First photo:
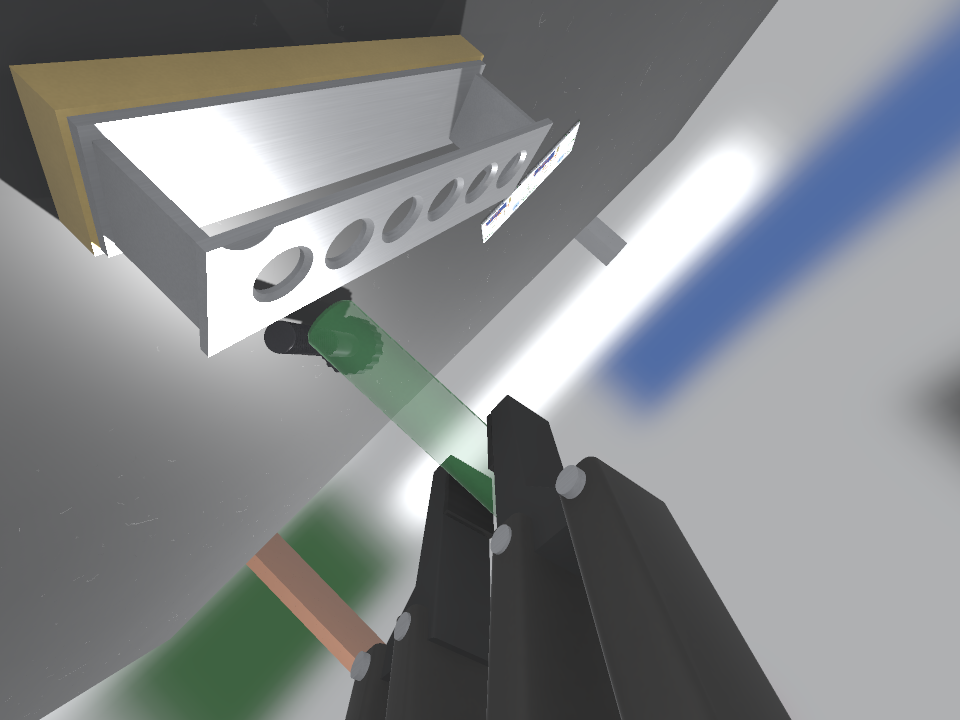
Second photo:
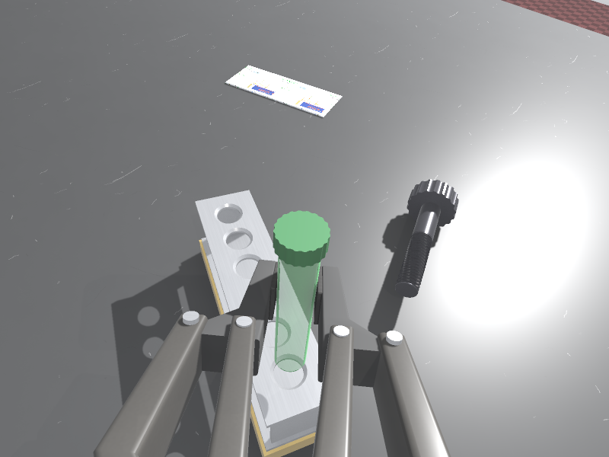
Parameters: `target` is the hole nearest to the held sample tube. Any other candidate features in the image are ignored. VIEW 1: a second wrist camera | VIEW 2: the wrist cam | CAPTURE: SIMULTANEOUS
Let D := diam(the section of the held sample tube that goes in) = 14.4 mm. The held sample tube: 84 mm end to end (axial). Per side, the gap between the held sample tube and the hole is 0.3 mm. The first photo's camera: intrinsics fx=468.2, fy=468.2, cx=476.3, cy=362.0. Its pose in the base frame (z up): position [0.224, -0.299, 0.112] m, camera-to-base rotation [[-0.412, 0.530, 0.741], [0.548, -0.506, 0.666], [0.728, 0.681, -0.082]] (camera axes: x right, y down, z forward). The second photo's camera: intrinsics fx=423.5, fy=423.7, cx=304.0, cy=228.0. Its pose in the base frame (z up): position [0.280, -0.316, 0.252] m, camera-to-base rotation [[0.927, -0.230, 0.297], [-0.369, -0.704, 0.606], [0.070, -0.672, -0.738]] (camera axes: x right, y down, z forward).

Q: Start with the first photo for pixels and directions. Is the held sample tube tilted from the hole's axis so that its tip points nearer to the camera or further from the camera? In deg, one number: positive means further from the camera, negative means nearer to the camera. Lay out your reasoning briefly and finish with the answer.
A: If it were straight, the held sample tube would be seen about 69° from end-on
It's seen about 71° from end-on
Its tail end leans 71 - 69 = 2° further from the camera, so its tip points nearer to the camera
Answer: -2

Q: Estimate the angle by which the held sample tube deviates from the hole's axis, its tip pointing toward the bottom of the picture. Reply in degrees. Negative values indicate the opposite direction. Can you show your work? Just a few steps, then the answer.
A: Tip at (328, 320)
30 mm back along its center line: (419, 404)
If it were straight, that would be at (417, 405)
The difference has a component of 2.4 px toward the top of the picture
At about 4.26 px/mm, that's 2.4 / 4.26 = 0.6 mm
Its tail end leans asin(0.6 / 30) = 1° that way, so its tip points toward the bottom of the picture
Answer: +1
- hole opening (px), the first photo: (284, 275)
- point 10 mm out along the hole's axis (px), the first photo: (312, 302)
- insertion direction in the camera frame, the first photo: [-0.73, -0.68, 0.08]
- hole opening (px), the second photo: (288, 371)
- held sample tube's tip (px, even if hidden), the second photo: (290, 357)
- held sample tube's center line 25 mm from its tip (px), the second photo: (292, 328)
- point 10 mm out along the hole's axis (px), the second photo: (289, 362)
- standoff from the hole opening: 16.3 mm
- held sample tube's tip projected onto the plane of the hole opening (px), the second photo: (288, 372)
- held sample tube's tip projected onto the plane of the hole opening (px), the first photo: (281, 275)
